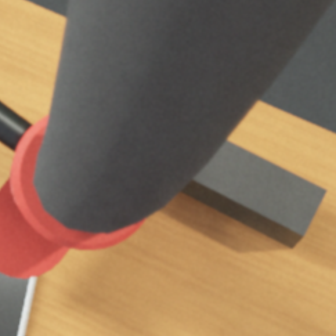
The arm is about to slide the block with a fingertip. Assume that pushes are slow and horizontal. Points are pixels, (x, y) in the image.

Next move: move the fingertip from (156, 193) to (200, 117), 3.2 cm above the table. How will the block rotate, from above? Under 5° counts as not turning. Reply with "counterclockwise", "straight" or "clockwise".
clockwise
